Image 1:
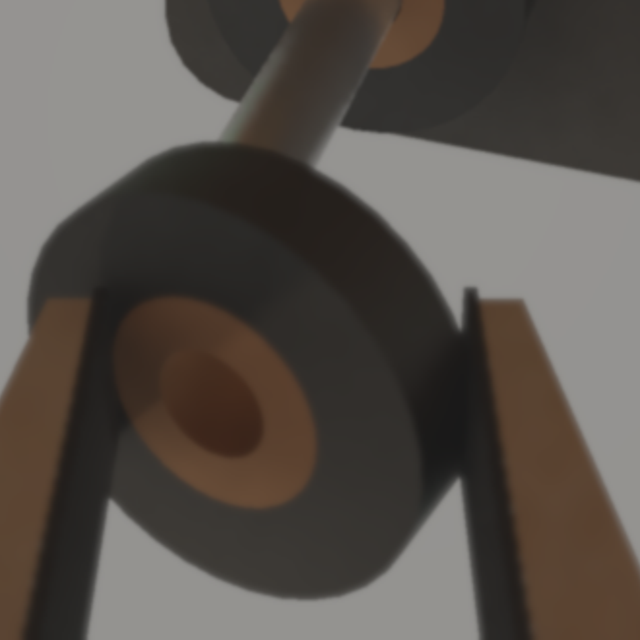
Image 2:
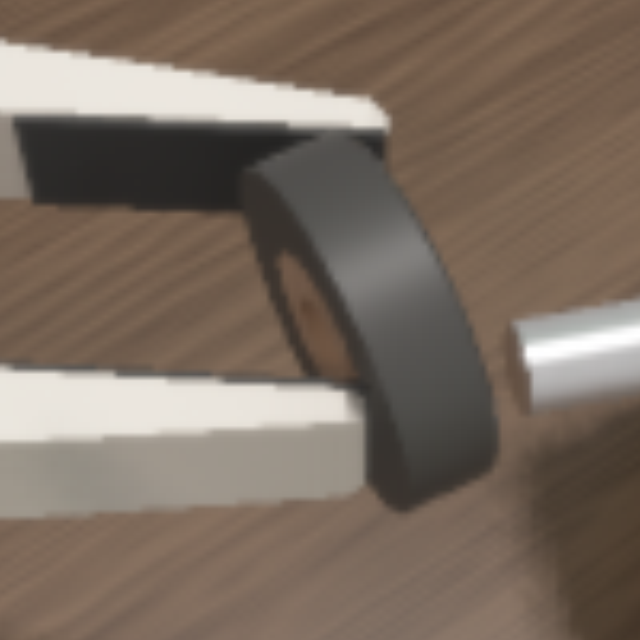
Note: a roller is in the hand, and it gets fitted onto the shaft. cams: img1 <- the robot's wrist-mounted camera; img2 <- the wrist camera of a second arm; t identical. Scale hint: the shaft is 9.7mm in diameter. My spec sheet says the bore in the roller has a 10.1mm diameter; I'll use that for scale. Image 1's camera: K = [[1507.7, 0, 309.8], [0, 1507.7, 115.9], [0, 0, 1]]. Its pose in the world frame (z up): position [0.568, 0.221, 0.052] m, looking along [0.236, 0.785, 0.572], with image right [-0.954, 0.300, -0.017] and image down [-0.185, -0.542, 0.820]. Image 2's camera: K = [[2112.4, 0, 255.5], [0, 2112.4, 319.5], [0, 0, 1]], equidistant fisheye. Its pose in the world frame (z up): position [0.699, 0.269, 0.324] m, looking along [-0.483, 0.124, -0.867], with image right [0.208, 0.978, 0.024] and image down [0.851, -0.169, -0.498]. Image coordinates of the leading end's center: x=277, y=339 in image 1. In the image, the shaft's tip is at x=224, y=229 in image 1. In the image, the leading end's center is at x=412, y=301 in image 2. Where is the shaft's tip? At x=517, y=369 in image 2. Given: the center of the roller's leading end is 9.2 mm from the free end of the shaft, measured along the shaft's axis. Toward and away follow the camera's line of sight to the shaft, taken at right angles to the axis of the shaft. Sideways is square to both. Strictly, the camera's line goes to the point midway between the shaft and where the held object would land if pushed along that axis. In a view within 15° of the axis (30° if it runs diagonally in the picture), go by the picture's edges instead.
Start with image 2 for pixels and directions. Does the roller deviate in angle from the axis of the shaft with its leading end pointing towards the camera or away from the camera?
away

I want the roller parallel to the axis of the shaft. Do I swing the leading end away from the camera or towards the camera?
towards

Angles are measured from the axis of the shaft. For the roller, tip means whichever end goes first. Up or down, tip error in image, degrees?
Up 15°

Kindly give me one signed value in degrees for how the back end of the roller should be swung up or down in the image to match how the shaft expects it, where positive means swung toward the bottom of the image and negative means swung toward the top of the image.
-15°

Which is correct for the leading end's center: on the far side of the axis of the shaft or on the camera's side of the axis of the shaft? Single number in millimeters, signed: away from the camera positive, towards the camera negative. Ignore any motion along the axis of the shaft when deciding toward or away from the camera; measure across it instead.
1.2

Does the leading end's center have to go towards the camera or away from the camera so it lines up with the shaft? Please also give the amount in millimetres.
1.2 mm towards
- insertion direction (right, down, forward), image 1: [0.30, -0.54, 0.79]
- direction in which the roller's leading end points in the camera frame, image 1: [0.52, -0.41, 0.76]
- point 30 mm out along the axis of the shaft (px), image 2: x=225, y=421
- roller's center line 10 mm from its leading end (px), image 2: x=324, y=342
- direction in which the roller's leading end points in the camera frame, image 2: [0.90, -0.41, 0.16]
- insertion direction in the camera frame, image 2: [0.98, -0.17, 0.12]
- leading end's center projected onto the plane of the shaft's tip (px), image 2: x=499, y=286
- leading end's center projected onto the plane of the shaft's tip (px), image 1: x=309, y=272

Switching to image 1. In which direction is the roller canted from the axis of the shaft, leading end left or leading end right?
right

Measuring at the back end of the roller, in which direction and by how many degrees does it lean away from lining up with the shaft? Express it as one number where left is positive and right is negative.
+15°
